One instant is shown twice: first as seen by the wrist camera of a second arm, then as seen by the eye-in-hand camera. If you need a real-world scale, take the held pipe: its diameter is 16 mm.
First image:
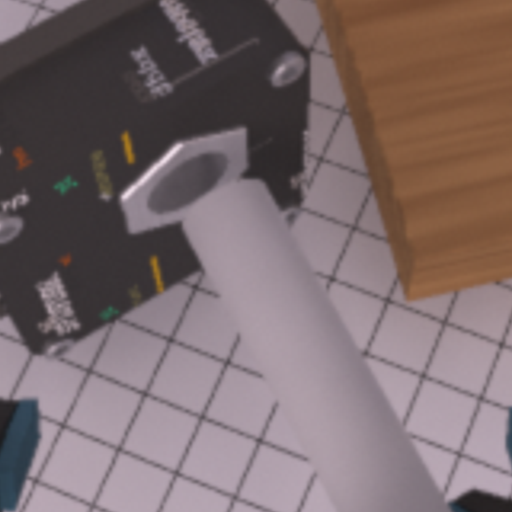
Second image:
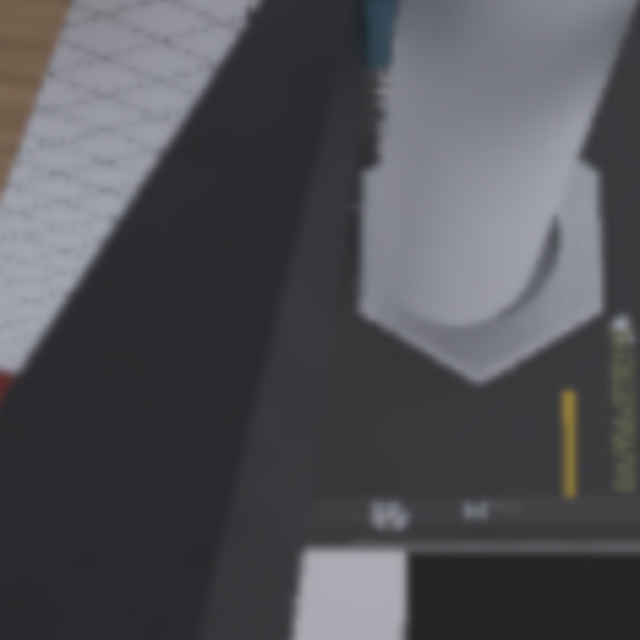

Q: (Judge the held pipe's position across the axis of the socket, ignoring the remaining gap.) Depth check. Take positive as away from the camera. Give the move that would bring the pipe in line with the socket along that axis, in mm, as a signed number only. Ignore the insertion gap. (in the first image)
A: +2.3
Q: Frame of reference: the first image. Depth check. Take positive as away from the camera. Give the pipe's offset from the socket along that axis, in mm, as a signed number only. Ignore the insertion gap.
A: -2.3
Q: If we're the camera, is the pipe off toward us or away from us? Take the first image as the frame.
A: toward us
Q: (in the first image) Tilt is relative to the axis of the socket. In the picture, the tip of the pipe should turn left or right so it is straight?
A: left
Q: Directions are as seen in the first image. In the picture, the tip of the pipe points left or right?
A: right
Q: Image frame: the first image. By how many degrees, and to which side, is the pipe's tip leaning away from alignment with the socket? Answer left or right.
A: 4.9 degrees, right
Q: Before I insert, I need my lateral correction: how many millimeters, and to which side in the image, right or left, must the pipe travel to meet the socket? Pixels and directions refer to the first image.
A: 2.8 mm, left
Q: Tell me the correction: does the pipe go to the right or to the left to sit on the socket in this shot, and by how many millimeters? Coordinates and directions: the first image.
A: To the left, 2.8 millimeters
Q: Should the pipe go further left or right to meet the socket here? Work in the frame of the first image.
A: left
